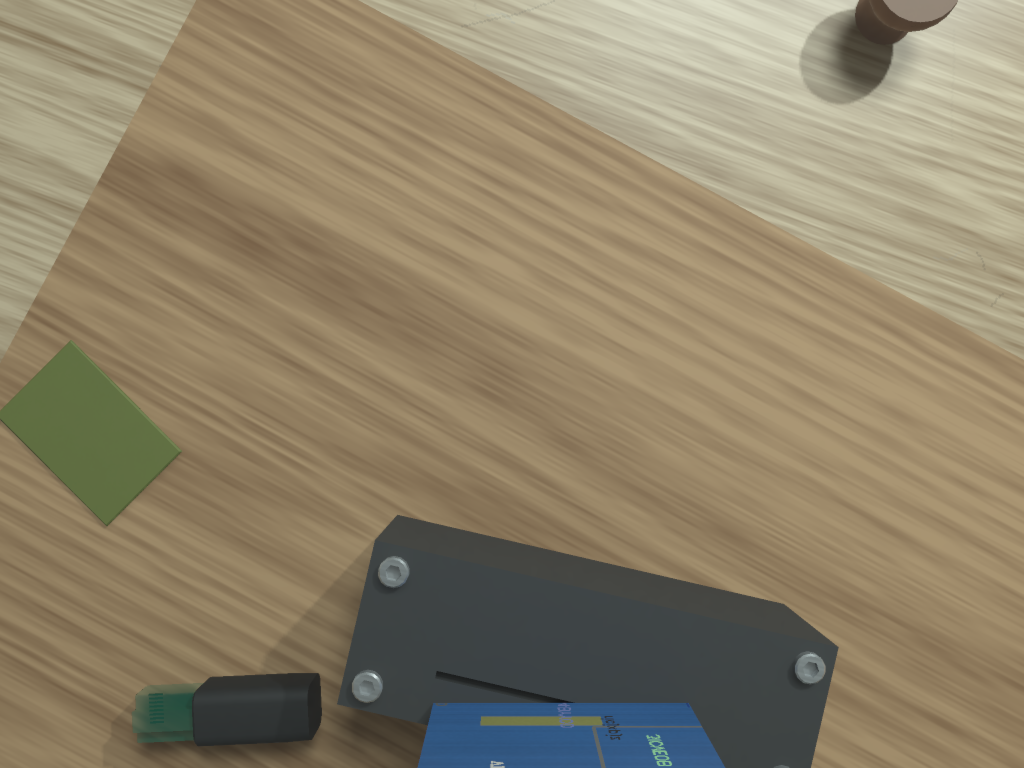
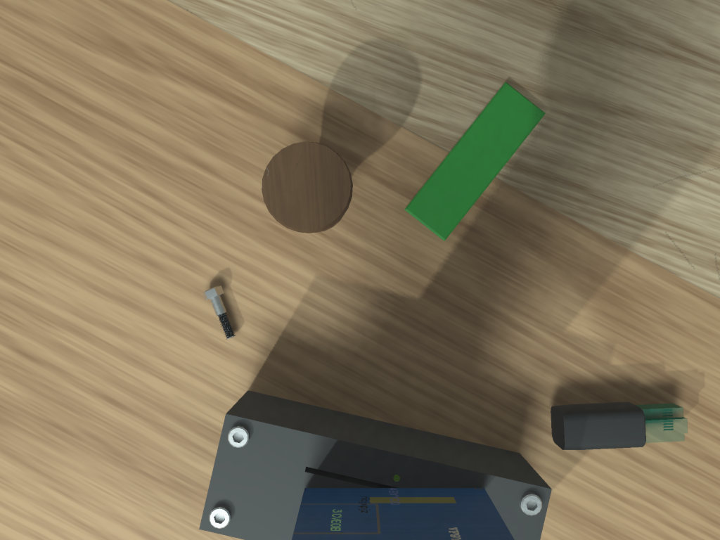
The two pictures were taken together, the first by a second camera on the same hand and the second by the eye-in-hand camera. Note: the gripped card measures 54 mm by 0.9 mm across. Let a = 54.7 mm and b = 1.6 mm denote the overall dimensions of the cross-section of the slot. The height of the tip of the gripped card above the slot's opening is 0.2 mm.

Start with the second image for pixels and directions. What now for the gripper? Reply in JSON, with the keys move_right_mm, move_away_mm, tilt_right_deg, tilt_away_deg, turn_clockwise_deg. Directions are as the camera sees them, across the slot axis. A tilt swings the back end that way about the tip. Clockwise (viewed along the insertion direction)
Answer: {"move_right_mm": -0.2, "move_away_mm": 0.2, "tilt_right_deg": 0, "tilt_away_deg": 0, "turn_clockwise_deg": 13}
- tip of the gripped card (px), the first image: (560, 704)
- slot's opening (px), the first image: (561, 703)
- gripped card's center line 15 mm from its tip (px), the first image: (565, 734)
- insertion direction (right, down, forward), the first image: [0.00, 0.00, 1.00]
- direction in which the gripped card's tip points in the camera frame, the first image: [0.00, 0.00, 1.00]
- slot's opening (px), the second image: (393, 489)
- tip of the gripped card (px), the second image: (394, 489)
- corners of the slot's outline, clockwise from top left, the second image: (308, 467), (480, 506), (479, 512), (307, 472)
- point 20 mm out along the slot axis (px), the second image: (398, 517)
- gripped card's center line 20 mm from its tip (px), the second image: (398, 516)
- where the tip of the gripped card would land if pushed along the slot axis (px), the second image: (394, 488)
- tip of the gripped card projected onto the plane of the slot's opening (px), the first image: (560, 704)
